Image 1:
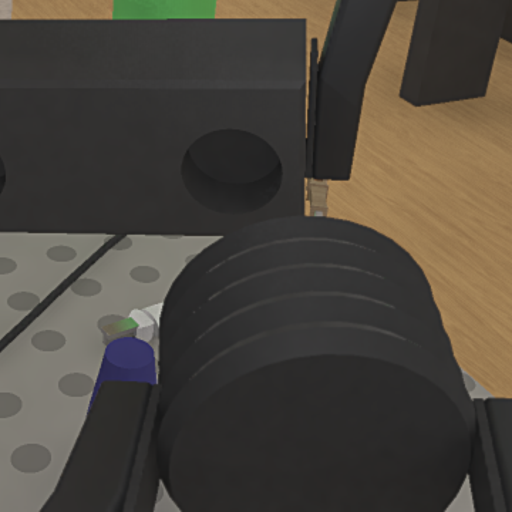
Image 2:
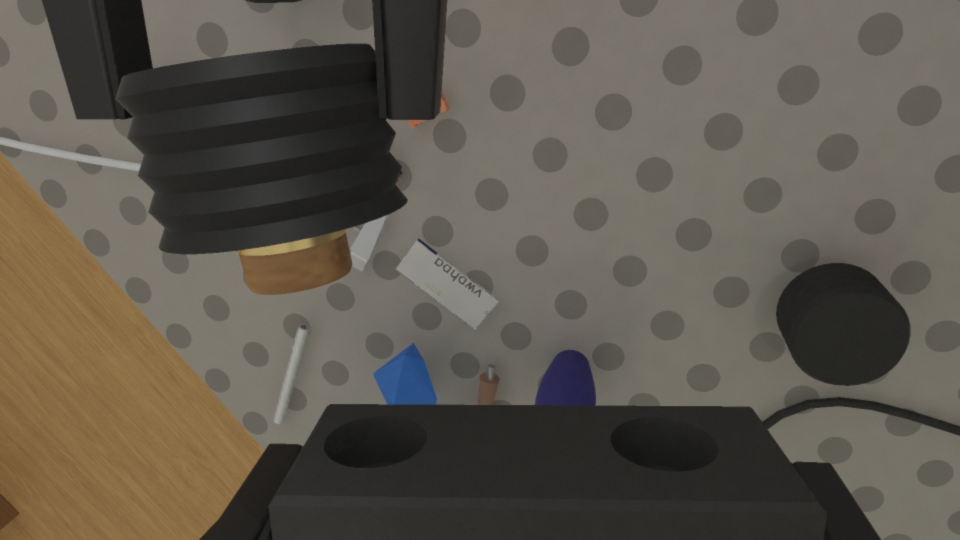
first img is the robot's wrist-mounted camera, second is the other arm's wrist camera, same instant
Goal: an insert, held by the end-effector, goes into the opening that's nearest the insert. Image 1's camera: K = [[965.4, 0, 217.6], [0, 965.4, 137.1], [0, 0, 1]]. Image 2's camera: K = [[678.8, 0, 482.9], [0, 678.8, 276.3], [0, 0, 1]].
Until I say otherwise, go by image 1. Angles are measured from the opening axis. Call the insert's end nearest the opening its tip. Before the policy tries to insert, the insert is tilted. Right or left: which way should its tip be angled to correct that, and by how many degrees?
Right, 7 degrees
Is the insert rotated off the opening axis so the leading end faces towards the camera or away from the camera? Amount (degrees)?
Away, 1 degree
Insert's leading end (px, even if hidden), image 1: (289, 285)
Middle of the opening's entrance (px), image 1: (231, 172)
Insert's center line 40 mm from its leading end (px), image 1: (318, 457)
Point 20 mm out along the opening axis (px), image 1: (224, 227)
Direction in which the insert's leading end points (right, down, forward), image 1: [-0.04, -0.50, 0.87]
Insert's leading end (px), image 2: (301, 278)
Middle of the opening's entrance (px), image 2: (375, 440)
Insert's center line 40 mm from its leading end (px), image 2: (254, 73)
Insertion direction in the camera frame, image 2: [0.02, 0.96, 0.28]
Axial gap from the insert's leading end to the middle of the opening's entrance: 36 mm
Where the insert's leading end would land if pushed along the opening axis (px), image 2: (317, 436)
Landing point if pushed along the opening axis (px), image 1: (292, 177)
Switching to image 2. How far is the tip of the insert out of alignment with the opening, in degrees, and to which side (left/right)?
7 degrees, right
